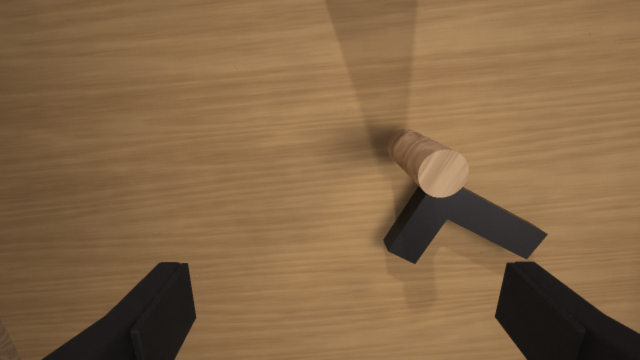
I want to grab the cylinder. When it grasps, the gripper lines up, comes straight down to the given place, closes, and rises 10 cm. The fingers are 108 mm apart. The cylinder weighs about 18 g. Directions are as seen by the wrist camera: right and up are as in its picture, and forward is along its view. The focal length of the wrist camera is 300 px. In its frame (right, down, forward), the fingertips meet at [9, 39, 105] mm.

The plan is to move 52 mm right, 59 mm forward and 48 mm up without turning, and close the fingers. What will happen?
It's held firmly, and lifts cleanly.

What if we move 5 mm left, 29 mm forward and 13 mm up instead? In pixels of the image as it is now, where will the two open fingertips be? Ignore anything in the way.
[209, 237] and [449, 237]

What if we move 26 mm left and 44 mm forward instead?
[179, 257] and [395, 257]

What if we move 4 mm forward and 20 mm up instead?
[197, 230] and [493, 230]

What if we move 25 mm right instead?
[264, 290] and [571, 289]
